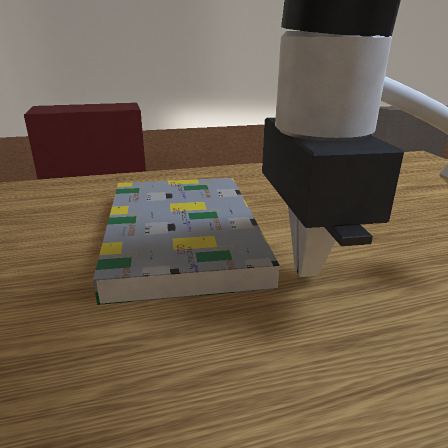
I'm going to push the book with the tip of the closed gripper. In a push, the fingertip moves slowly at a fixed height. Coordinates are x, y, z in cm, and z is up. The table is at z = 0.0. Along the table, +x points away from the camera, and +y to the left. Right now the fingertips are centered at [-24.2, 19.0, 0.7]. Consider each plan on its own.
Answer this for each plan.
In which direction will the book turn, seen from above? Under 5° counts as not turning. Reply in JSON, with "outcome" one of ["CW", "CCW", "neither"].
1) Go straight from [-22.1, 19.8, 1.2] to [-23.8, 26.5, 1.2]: {"outcome": "CW"}
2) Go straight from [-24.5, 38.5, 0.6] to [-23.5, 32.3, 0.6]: {"outcome": "CCW"}
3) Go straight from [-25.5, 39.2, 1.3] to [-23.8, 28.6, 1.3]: {"outcome": "CCW"}
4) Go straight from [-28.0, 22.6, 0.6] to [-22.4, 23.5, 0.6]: {"outcome": "CCW"}
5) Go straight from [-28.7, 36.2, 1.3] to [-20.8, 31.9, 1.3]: {"outcome": "CCW"}
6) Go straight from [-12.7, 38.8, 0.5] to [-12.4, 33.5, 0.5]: {"outcome": "CW"}
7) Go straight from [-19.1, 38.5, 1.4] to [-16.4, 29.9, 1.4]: {"outcome": "neither"}
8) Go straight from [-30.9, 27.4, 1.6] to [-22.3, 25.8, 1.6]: {"outcome": "CCW"}
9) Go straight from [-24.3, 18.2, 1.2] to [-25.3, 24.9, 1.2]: {"outcome": "CW"}
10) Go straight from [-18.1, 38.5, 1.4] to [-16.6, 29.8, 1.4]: {"outcome": "neither"}
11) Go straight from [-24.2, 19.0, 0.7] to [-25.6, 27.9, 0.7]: {"outcome": "CW"}
